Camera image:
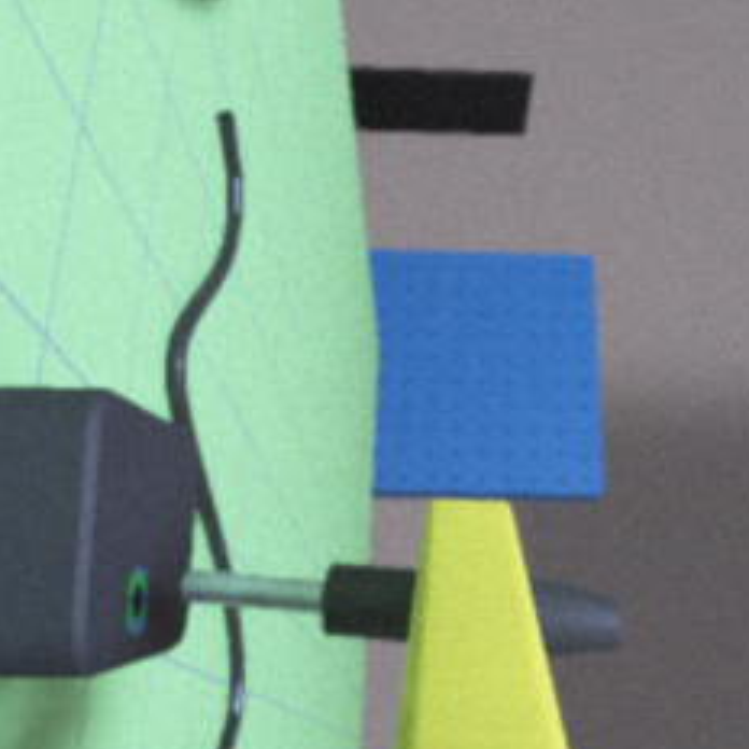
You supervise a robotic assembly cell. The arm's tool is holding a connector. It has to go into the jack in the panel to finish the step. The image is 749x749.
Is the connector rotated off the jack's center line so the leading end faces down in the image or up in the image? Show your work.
Leading end at (183, 585)
50 mm back along its center line: (601, 622)
If it were straight, that would be at (596, 592)
The difference has a component of 29.6 px down in the image
At about 8.57 px/mm, that's 29.6 / 8.57 = 3.5 mm
Its rear end leans asin(3.5 / 50) = 4° that way, so its leading end points up in the image
Answer: Up
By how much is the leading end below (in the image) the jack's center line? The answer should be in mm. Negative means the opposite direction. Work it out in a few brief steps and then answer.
Leading end at (183, 585), jack at (137, 601)
Gap along the axis ≈ 6.3 mm
Pushed straight in, it lands at (130, 584)
Its miss has a component of 16.6 px up in the image
Scale that way ≈ 8.35 px/mm
Offset = 16.6 / 8.35 = 2.0 mm
Answer: -2.0
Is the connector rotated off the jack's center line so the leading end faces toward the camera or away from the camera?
Away
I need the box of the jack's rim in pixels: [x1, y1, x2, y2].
[131, 583, 142, 619]
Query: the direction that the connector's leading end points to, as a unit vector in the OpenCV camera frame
[-0.99, -0.07, 0.10]
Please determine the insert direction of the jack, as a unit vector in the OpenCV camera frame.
[-1.00, -0.02, -0.03]
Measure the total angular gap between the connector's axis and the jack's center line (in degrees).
8°
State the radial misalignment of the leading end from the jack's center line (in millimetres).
3.7 mm
